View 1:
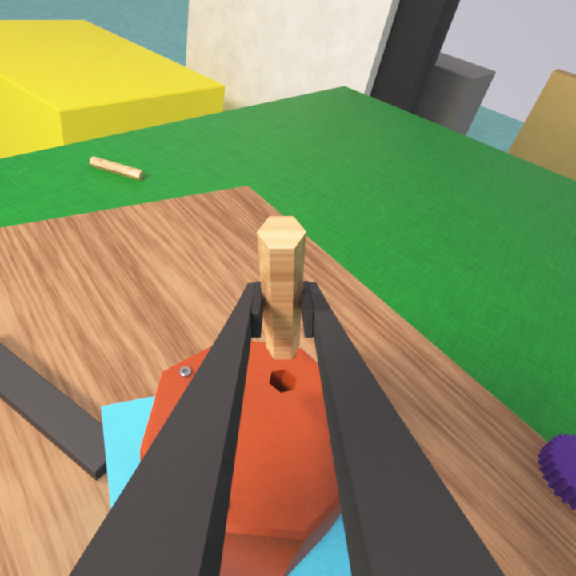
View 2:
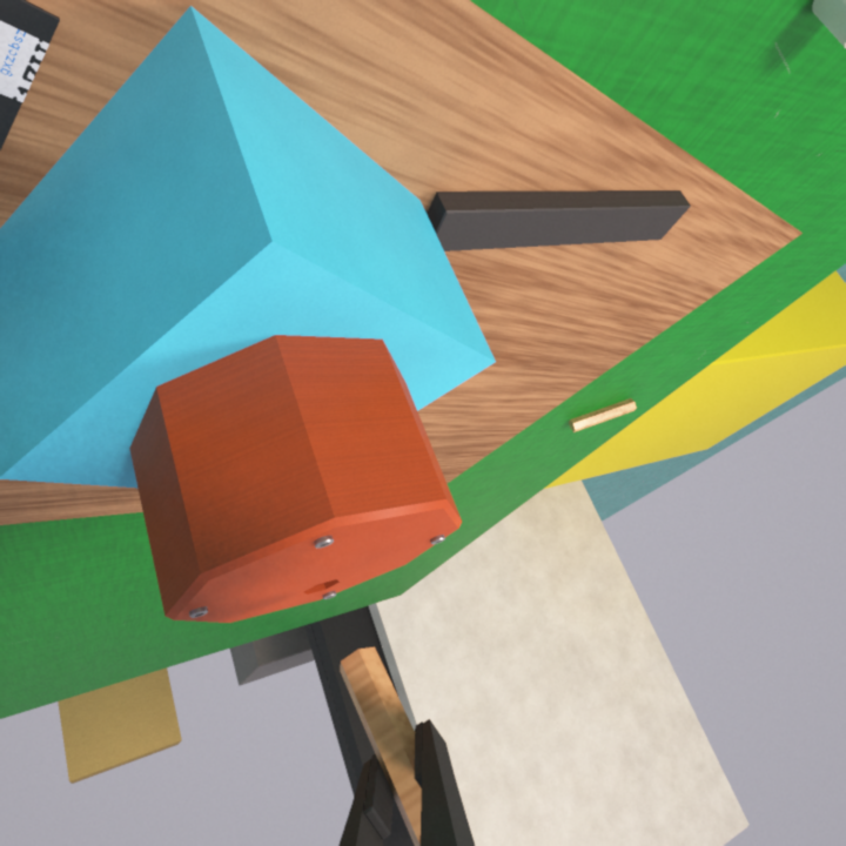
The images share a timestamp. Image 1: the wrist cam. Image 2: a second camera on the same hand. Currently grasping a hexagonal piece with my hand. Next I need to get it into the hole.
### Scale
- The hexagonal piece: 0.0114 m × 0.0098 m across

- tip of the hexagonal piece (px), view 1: (282, 346)
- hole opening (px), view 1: (282, 380)
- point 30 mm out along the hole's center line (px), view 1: (300, 326)
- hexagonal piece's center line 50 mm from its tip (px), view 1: (281, 253)
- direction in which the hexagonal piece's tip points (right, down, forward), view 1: [0.00, 0.56, 0.83]
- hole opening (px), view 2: (321, 586)
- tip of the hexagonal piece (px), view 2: (357, 658)
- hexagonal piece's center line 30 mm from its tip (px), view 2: (406, 767)
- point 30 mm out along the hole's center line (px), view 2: (354, 692)
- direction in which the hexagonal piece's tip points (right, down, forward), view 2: [-0.46, -0.66, 0.59]
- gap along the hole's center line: 0.022 m
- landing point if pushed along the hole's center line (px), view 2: (332, 580)
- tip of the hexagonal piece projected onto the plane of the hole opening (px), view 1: (270, 386)

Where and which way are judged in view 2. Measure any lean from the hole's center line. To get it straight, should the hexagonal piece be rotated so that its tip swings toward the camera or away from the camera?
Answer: Toward the camera

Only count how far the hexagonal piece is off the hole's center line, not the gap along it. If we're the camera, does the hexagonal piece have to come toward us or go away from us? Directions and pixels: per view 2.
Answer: away from us

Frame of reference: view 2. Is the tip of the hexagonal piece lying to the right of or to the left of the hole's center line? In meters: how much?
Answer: right, 0.003 m

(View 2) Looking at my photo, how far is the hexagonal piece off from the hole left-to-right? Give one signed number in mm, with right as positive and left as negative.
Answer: +3 mm

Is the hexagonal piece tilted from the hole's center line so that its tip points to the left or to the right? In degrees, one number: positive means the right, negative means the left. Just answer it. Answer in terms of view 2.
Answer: -6.3

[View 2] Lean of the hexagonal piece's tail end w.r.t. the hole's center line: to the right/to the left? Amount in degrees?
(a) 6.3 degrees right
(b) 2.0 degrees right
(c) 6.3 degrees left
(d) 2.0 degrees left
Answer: a

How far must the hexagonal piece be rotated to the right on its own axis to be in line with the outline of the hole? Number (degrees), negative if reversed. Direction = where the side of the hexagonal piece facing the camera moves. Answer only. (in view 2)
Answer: -19.3

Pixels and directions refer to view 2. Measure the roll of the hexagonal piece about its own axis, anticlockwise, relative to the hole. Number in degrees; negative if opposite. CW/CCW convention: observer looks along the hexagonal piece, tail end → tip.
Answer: -19.3

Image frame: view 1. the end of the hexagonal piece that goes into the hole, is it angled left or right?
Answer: right

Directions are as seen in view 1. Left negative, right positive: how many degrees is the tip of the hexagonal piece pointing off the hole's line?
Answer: 7.5°
